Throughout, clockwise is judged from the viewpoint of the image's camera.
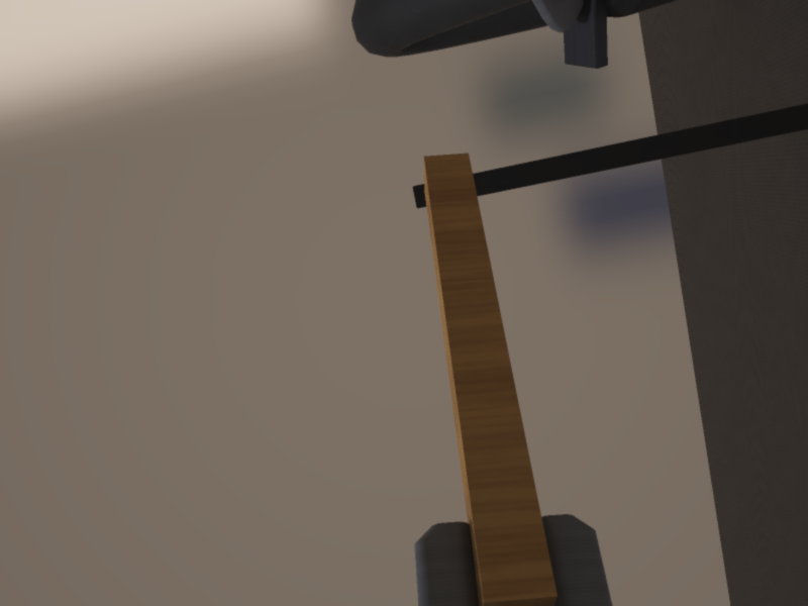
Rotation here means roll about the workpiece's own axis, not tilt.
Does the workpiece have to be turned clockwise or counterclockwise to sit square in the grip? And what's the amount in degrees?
0 deg
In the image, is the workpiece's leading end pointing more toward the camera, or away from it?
Away
